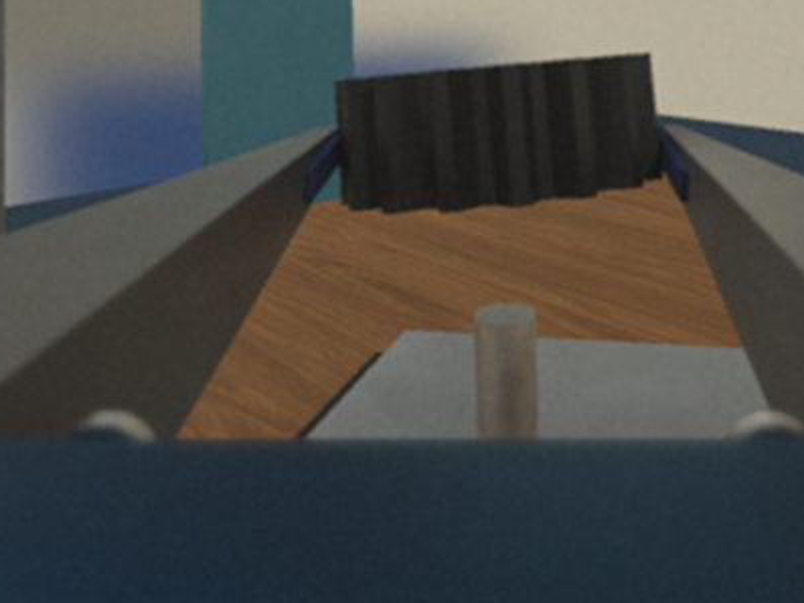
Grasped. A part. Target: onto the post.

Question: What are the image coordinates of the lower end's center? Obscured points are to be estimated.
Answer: [503, 188]

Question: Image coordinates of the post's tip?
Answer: [504, 313]

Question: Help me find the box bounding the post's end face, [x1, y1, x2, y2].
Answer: [473, 303, 535, 324]

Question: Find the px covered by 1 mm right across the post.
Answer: 6.2

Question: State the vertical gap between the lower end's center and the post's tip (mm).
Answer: 18.1

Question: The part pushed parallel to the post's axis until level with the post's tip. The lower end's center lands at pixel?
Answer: [506, 295]

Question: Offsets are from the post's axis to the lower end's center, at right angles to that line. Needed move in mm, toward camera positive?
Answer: 8.7 mm

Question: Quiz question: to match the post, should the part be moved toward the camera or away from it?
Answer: Toward it

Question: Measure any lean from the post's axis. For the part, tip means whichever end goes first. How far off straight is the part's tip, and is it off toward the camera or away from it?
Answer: 6°, toward the camera

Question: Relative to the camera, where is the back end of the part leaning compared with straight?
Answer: Away from the camera

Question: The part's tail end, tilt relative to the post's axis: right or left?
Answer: left
